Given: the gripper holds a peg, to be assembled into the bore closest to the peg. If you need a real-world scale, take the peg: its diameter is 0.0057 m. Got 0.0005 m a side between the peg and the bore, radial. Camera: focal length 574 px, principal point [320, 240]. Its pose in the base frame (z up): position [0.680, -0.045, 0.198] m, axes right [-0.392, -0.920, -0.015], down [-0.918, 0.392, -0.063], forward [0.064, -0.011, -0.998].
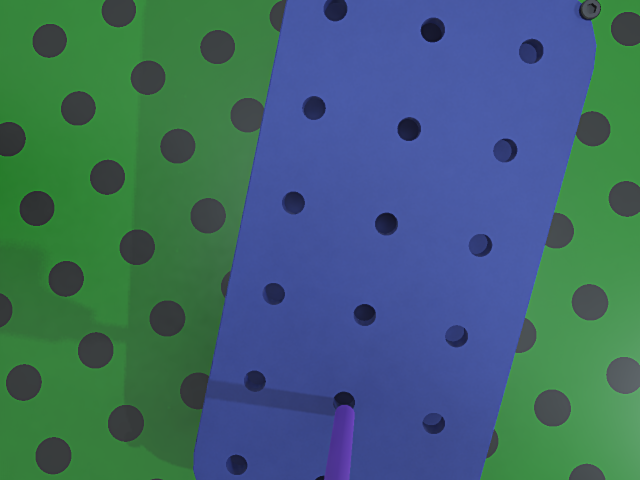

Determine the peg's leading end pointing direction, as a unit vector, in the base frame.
[0.13, -0.14, -0.98]

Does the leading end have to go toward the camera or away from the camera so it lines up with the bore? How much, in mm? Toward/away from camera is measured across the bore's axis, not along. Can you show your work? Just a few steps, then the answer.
Leading end at [344, 413], bore at [343, 402]
Gap along the axis ≈ 3.2 mm
Pushed straight in, it lands at [345, 408]
Its miss has a component of 6.4 px away from the camera
Scale that way ≈ 3.24 px/mm
Offset = 6.4 / 3.24 = 2.0 mm
=> 2.0 mm toward

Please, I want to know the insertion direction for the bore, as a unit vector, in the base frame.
[0.15, -0.11, -0.98]

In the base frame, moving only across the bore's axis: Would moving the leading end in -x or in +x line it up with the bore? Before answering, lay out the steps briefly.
Move right ≈ -0.4 mm, along [-0.43, -0.90, 0.04]
Move away from the camera ≈ -2.0 mm, along [-0.89, 0.41, -0.18]
x: -0.4 × -0.43 + -2.0 × -0.89 = 2.0 mm
=> +x

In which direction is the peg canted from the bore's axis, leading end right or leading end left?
right

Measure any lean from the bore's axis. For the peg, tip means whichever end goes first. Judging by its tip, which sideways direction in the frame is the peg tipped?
Right

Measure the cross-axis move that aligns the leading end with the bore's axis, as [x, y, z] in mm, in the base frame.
[1.9, -0.4, 0.3]
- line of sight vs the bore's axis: 23 degrees
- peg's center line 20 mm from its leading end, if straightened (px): [343, 445]
